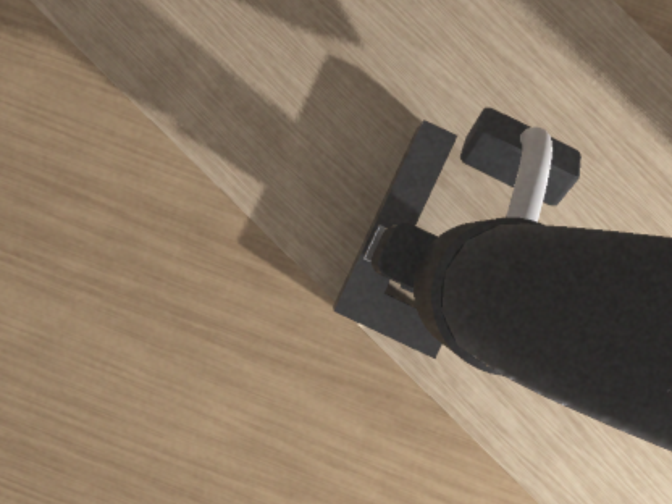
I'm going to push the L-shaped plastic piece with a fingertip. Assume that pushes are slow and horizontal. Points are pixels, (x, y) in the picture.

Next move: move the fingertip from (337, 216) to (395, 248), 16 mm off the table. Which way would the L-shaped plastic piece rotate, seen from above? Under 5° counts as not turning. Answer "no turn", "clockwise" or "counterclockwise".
no turn
